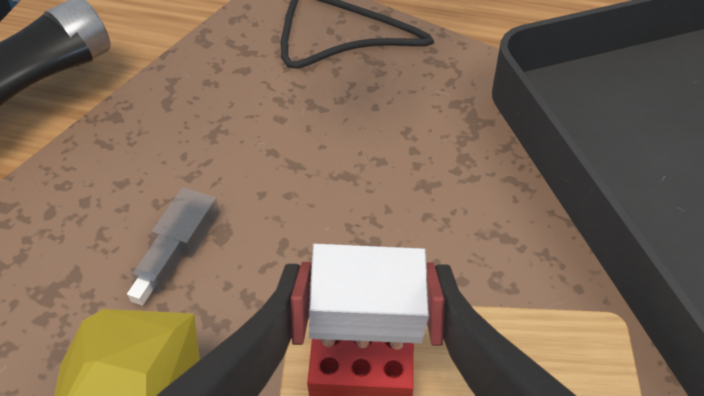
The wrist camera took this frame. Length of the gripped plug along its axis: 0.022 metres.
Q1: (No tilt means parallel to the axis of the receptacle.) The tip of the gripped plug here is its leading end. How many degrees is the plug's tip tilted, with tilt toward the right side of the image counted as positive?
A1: -4.0°

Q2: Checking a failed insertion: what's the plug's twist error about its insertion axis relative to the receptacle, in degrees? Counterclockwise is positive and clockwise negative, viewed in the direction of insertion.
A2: 2.5°

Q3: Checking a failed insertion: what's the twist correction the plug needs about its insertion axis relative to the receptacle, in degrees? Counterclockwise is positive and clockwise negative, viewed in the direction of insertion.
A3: -2.5°
